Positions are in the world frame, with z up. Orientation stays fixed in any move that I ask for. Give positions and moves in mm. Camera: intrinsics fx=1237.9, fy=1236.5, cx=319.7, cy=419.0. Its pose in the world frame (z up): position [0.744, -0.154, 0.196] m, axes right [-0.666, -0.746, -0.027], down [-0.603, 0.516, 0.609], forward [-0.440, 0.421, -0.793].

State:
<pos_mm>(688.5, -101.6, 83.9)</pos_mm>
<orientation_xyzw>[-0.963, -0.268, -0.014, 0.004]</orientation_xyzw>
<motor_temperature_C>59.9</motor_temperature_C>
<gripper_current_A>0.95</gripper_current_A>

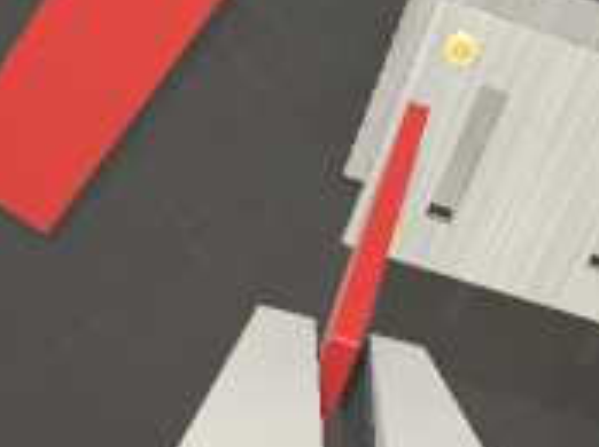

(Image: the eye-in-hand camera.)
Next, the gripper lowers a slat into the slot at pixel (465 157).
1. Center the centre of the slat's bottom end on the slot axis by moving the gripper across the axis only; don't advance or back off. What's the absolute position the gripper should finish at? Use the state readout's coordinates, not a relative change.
(679.8, -108.4, 83.9)
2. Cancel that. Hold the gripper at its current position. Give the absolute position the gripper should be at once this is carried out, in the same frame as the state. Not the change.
(688.5, -101.6, 83.9)
